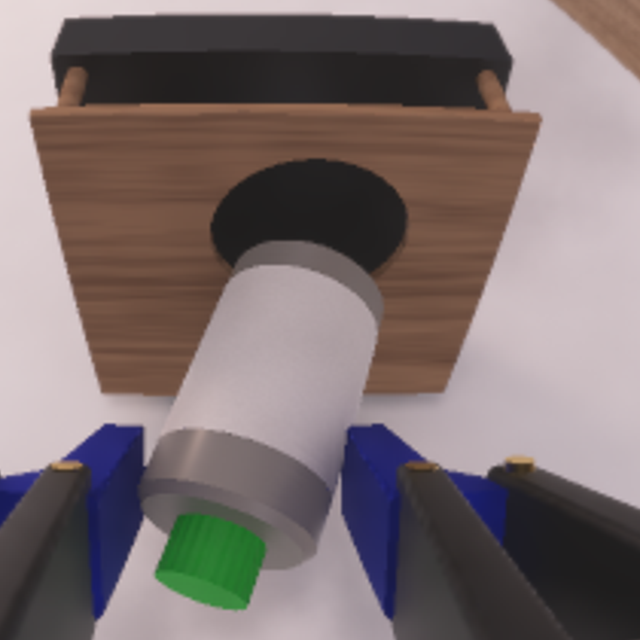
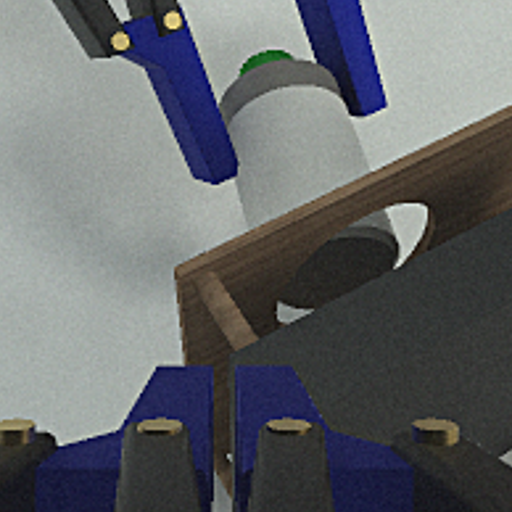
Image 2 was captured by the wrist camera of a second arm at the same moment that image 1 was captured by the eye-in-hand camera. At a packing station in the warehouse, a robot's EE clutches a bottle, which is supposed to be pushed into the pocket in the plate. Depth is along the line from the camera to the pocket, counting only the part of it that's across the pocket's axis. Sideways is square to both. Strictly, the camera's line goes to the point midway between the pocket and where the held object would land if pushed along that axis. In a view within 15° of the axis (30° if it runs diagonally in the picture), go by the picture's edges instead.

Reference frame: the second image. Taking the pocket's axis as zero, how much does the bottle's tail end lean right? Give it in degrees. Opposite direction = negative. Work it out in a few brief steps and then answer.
Leading end at x=333, y=274
50 mm back along its center line: x=287, y=132
If it were straight, that would be at x=236, y=145
The difference has a component of 48.6 px right
At about 3.49 px/mm, that's 48.6 / 3.49 = 13.9 mm
Its tail end leans asin(13.9 / 50) = 16° that way, so its leading end points left
Final answer: 16
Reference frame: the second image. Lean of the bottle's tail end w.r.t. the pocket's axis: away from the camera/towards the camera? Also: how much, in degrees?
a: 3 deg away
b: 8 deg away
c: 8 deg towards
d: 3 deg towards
b
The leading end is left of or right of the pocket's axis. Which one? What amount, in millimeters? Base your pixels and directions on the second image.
left, 5.2 mm
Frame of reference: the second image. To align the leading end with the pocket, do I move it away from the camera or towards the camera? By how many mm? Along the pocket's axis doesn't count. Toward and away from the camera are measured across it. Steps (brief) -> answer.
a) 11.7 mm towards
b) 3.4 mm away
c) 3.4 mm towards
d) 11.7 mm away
The second image: leading end at x=333, y=274, pocket at x=350, y=262
The first image: leading end at x=309, y=290, pocket at x=310, y=236
Let g be the gap along the axis, d the offset away from the second image's camera, and s the offset to the right in the second image
s ≈ -5.2 mm
In the second image it looks 0.0 mm out along the axis: 0.91 g - 0.41 d = 0.0
In the first image it looks 12.6 mm out along the axis: 0.72 g + 0.6 d - 0.35 s = 12.6
Solving: g = 5.3 mm, d = 11.7 mm
Final answer: a
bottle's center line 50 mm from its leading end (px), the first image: x=243, y=476
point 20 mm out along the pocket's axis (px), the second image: x=306, y=204
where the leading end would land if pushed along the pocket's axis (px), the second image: x=345, y=290
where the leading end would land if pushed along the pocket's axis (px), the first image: x=307, y=273
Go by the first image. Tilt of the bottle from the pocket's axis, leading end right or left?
right
